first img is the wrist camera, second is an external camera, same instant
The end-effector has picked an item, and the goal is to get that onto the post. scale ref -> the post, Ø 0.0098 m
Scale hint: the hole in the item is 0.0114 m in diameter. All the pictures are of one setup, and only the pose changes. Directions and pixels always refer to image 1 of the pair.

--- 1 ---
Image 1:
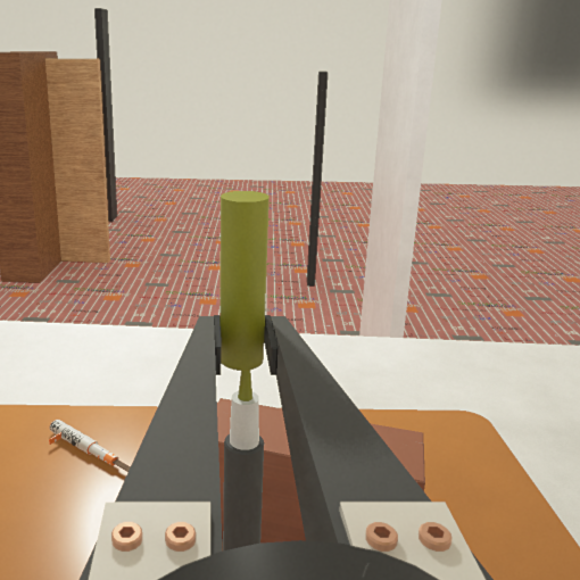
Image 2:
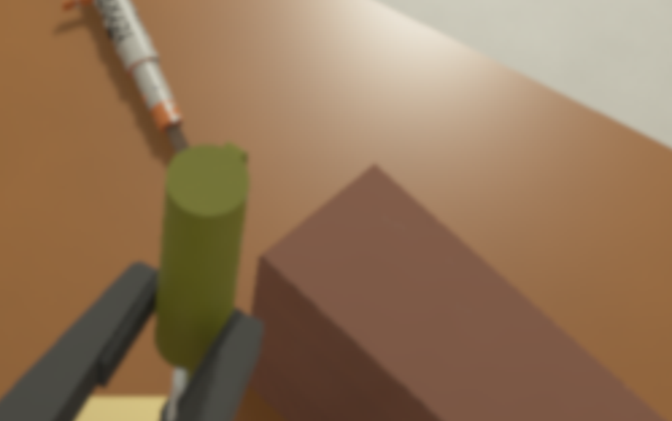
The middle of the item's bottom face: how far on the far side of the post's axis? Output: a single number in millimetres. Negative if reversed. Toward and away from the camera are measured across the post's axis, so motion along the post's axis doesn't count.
-1
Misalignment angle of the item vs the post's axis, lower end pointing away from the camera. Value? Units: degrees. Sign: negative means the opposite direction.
0
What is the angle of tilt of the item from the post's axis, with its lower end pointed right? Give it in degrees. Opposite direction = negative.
0
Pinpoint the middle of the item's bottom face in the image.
[241, 360]
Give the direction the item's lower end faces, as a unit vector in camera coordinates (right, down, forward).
[0.00, 0.95, 0.32]

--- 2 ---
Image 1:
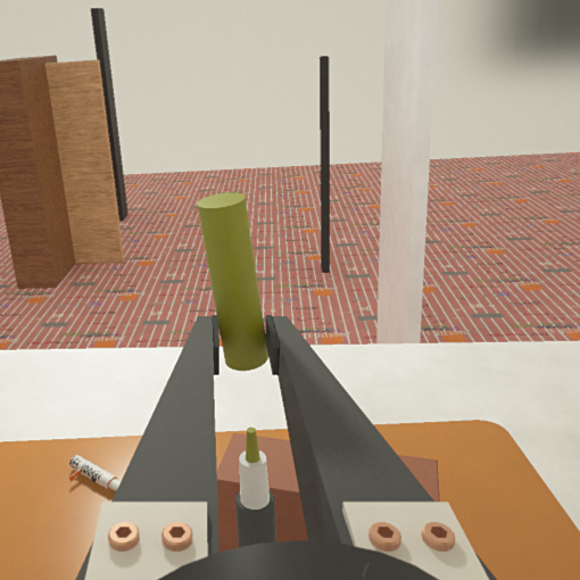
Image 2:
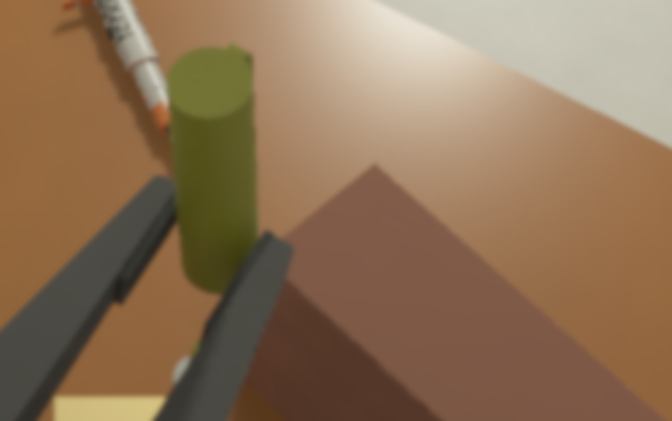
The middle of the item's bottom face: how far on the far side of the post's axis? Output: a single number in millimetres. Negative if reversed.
+5
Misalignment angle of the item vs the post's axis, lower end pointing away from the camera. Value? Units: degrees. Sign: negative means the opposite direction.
+2
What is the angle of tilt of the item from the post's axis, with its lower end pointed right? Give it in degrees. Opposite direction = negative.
+5
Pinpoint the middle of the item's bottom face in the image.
[246, 359]
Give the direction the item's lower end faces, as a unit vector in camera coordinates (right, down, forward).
[0.16, 0.92, 0.36]

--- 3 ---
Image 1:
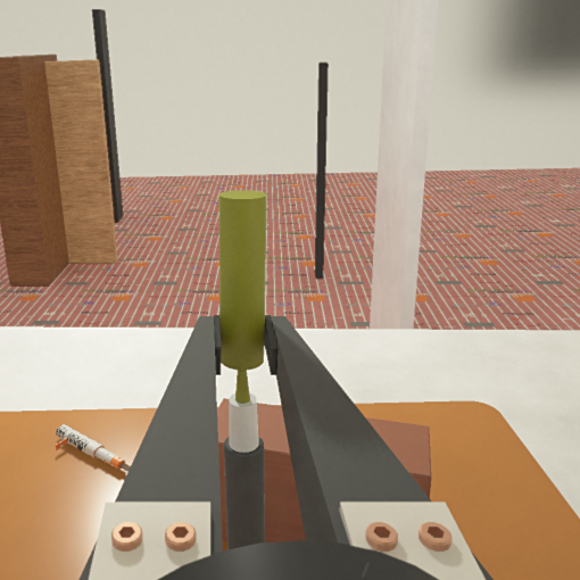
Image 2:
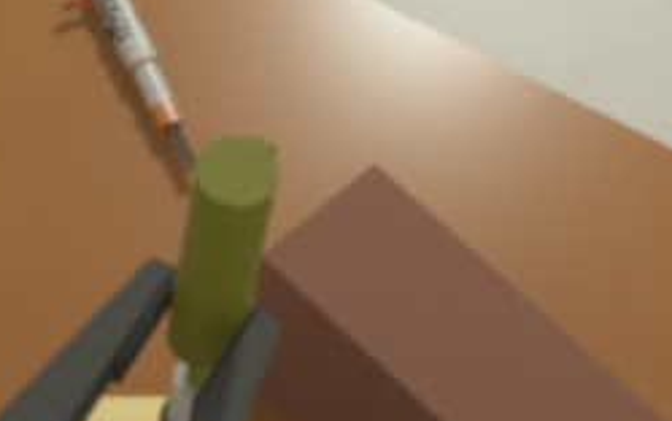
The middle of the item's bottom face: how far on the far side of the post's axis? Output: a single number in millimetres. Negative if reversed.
+1
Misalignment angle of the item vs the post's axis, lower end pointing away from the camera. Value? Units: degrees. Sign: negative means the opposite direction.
-3
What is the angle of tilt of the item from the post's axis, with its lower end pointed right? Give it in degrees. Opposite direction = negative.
-2
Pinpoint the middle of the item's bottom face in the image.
[241, 360]
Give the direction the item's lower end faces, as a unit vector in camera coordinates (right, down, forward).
[0.01, 0.96, 0.28]

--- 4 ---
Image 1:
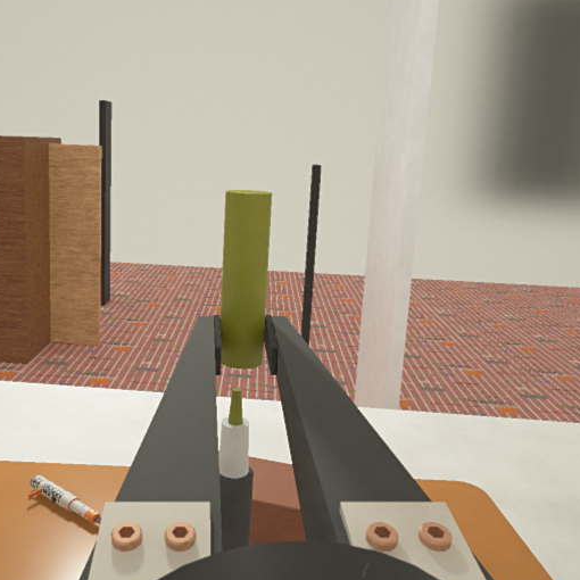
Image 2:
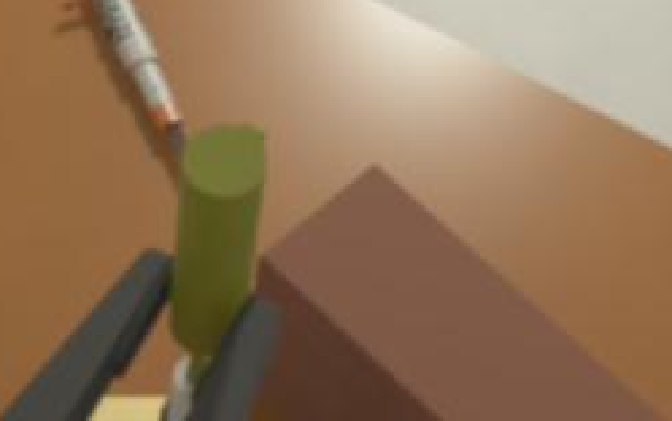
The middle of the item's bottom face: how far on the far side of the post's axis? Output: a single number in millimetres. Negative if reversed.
0
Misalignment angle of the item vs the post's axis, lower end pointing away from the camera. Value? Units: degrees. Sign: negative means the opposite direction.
0
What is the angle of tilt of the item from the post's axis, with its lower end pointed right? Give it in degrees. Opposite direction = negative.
0
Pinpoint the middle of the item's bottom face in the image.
[240, 361]
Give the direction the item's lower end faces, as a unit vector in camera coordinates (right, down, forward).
[-0.04, 0.98, 0.18]

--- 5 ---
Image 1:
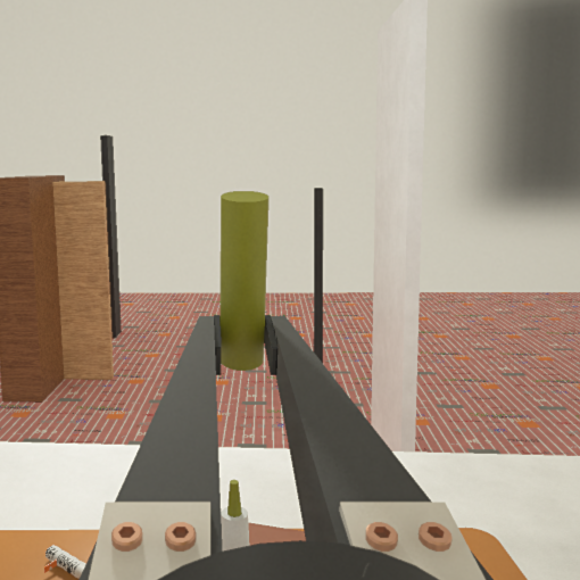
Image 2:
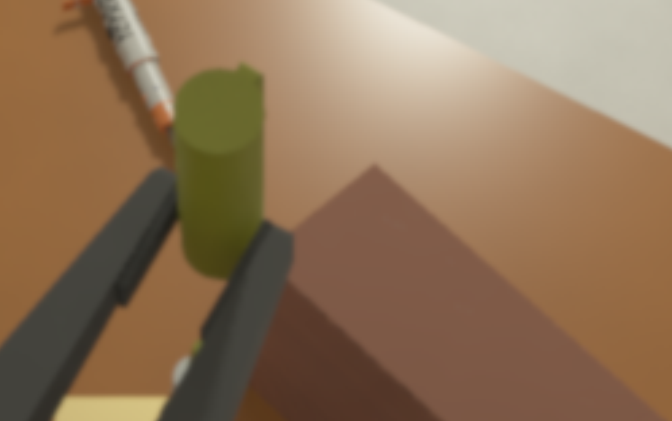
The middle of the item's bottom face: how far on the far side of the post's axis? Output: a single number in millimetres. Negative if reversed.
-2
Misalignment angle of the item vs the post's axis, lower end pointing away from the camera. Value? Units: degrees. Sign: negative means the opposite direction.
+10
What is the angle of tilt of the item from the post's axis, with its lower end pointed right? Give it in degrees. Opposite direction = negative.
-2
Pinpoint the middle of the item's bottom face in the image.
[241, 360]
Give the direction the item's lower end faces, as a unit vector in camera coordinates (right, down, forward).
[0.00, 0.95, 0.32]

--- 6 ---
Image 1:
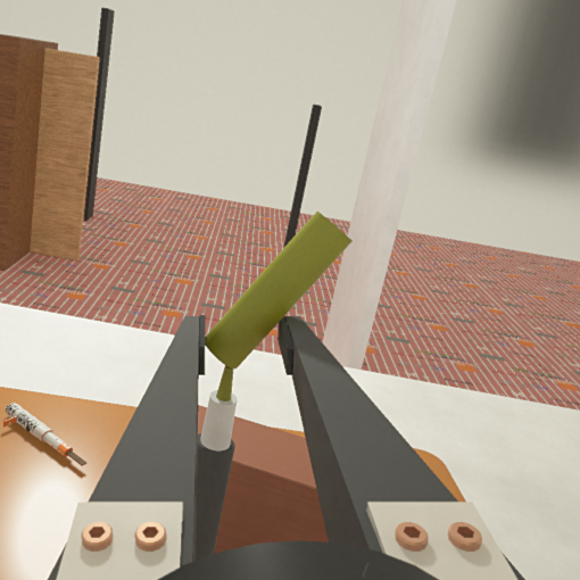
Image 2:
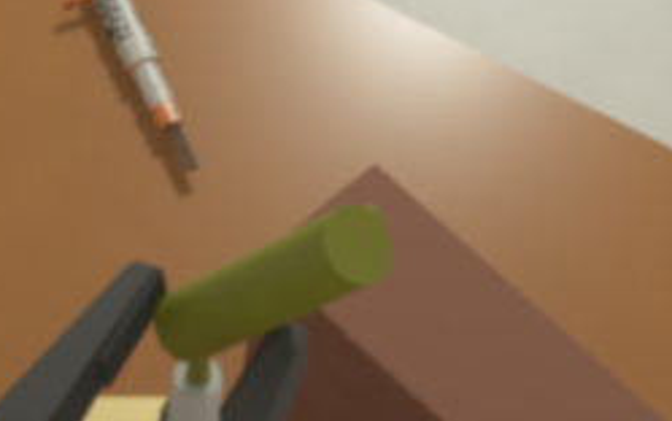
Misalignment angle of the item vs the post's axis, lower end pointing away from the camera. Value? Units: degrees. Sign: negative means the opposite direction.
-10
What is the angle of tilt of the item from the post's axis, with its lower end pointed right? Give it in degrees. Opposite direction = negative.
-31
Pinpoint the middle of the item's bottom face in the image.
[219, 354]
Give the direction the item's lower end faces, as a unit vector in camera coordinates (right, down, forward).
[-0.65, 0.75, 0.14]
